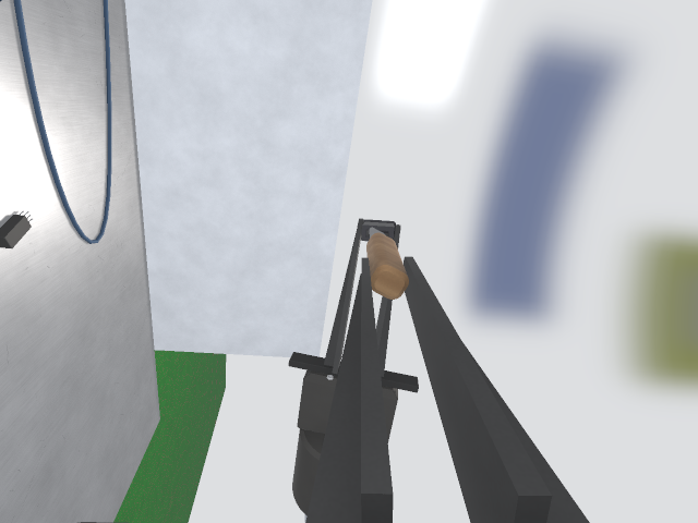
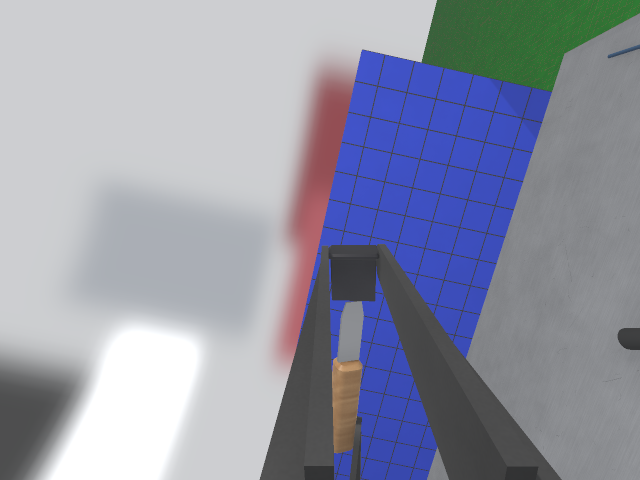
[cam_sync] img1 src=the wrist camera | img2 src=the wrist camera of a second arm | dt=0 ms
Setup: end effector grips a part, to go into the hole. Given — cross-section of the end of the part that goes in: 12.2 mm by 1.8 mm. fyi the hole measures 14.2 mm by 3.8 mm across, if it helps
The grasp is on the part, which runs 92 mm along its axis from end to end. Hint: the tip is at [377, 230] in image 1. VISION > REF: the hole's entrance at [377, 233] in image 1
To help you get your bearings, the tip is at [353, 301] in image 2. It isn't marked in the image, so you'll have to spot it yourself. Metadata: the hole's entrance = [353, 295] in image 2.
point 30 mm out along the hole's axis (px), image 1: [375, 240]
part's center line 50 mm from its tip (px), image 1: [382, 253]
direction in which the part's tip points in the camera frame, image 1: [0.04, -0.32, 0.94]
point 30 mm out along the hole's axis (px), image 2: [353, 344]
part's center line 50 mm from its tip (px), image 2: [345, 384]
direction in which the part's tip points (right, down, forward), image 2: [0.06, -0.96, -0.26]
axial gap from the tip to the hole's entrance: 5 mm
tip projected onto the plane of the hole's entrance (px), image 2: [353, 292]
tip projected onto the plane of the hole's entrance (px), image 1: [377, 229]

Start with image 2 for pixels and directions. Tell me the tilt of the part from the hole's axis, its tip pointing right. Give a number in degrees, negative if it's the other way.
6

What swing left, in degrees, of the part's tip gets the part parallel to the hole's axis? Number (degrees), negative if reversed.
6

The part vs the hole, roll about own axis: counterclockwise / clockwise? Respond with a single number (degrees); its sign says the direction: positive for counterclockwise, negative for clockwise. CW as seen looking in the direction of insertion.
-25

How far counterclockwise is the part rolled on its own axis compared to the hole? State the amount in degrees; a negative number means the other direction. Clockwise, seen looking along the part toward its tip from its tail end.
-25

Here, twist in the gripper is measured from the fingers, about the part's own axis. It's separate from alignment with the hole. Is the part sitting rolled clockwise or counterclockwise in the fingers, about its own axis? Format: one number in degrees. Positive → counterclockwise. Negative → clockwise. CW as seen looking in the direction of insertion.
-30

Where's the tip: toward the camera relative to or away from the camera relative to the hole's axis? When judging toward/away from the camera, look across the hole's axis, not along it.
away

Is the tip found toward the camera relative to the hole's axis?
no

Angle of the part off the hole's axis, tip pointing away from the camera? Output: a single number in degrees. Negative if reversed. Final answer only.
6
